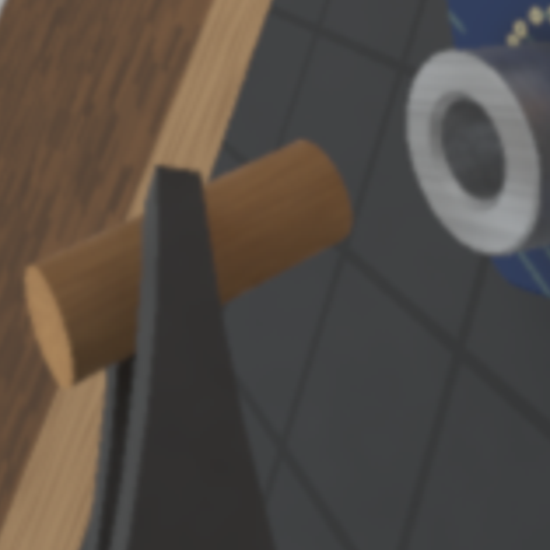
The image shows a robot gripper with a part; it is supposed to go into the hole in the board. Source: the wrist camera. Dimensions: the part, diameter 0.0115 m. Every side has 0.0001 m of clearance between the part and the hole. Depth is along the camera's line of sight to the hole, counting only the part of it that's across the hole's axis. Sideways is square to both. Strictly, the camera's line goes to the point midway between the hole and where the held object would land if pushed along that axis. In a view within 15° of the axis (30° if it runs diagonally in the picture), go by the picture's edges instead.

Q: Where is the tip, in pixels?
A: (318, 189)
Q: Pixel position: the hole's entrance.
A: (465, 150)
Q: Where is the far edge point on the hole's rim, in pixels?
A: (436, 154)
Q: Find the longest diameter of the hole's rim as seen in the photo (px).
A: 106 px
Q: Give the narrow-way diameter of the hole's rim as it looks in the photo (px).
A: 60 px
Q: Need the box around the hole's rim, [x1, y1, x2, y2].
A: [434, 99, 499, 202]
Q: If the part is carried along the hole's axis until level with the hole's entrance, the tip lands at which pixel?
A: (445, 168)
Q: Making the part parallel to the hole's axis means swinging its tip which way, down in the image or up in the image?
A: Down
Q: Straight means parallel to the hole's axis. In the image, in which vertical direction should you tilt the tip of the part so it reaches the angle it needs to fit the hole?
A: Down
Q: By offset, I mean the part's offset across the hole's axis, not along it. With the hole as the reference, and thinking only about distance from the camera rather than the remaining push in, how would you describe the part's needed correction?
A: Closer to the camera
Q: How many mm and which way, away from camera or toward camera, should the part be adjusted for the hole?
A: 4.9 mm toward the camera.
